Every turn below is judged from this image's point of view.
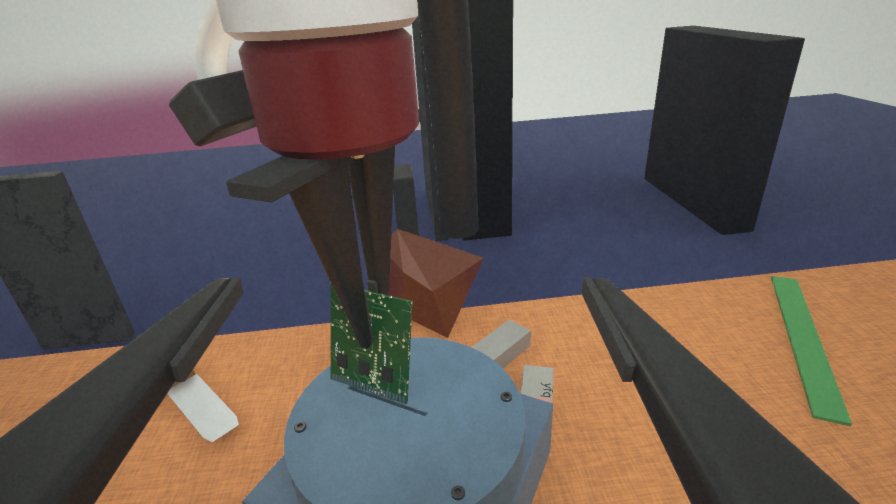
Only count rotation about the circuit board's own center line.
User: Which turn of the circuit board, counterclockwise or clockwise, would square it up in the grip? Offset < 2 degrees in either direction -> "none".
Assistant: none
